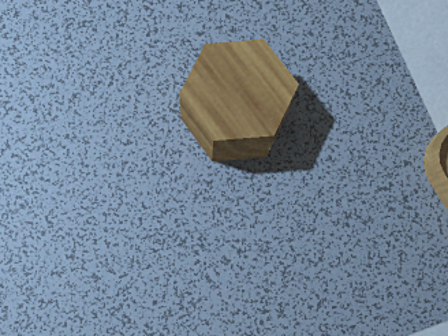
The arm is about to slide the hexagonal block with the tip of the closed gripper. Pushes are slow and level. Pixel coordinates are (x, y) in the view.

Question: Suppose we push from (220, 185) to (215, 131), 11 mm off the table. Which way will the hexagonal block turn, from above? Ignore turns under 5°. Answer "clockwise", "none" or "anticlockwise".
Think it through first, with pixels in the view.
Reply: In the view, it goes mostly up.
The center of mass is at (236, 102).
The push's line passes left of the center of mass.
Pushing up, left of the center of mass, turns it clockwise.
Answer: clockwise
